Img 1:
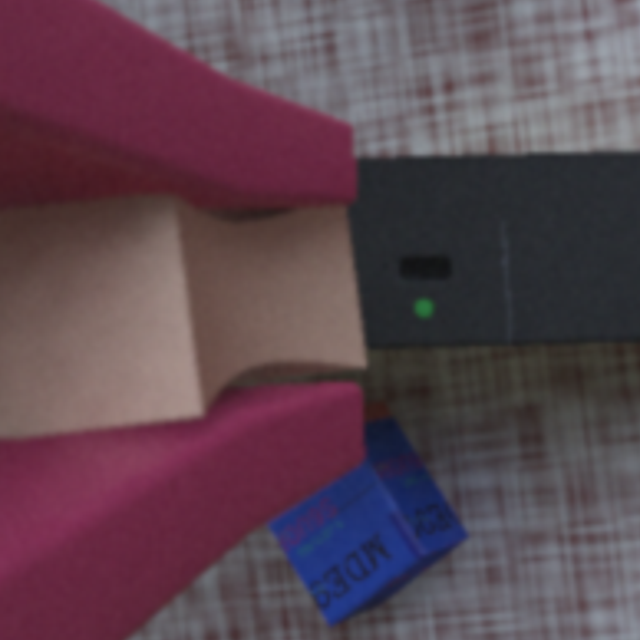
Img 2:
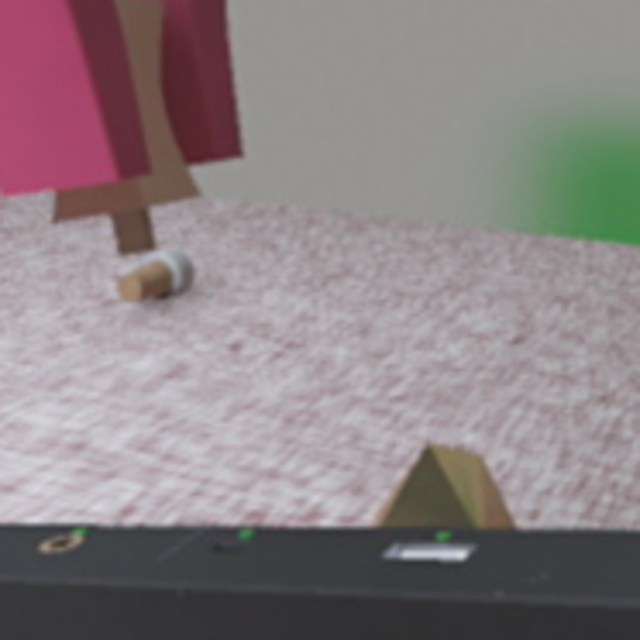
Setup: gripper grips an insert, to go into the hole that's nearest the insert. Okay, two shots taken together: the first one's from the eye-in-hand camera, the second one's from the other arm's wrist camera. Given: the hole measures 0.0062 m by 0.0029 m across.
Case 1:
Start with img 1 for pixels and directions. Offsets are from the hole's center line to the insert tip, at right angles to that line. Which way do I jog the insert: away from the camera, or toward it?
away
